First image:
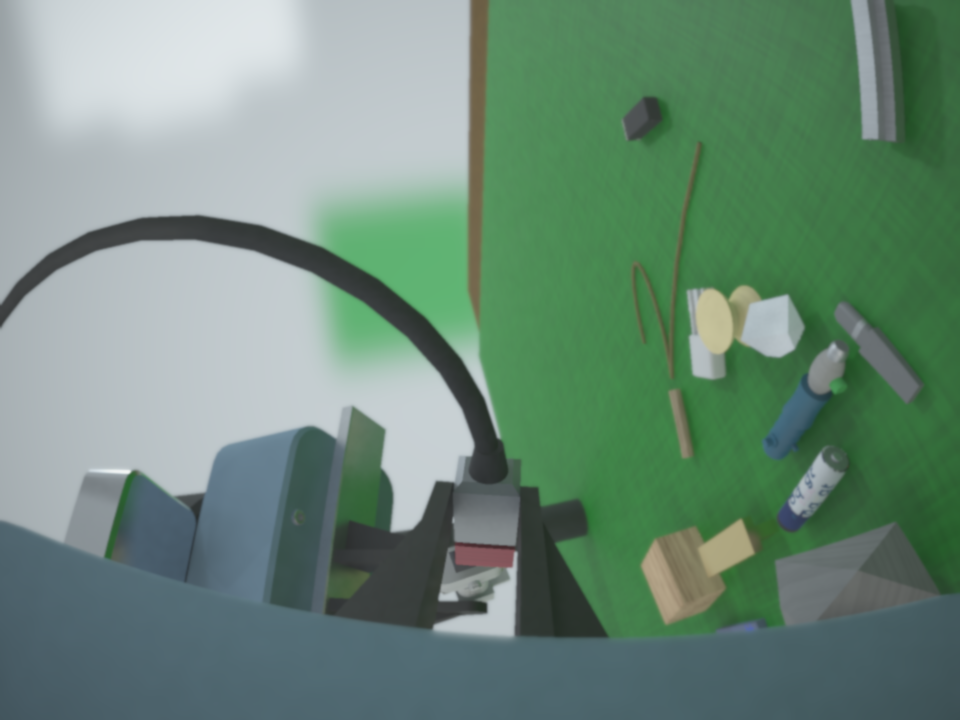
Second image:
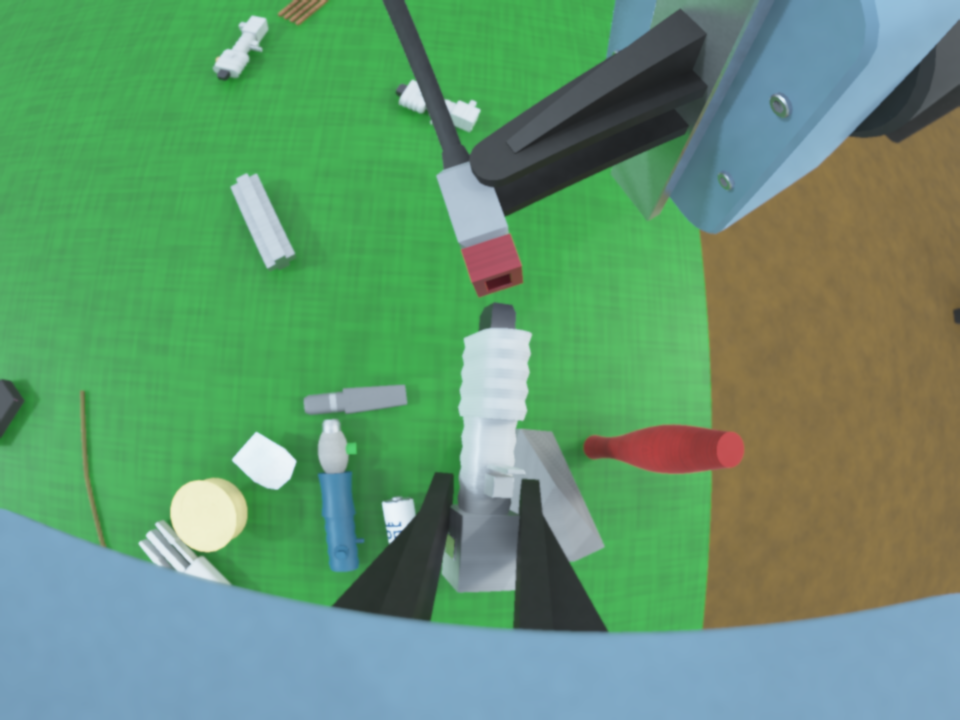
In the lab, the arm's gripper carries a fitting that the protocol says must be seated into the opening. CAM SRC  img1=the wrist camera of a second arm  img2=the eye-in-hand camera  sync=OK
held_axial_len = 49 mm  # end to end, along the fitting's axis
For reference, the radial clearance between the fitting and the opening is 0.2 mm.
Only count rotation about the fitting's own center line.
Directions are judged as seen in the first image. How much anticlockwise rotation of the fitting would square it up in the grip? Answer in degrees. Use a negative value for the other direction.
-22
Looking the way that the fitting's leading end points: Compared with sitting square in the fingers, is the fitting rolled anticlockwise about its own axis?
No
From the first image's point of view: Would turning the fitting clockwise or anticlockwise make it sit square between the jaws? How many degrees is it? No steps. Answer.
22° clockwise
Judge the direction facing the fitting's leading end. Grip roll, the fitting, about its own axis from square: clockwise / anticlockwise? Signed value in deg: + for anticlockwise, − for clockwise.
22
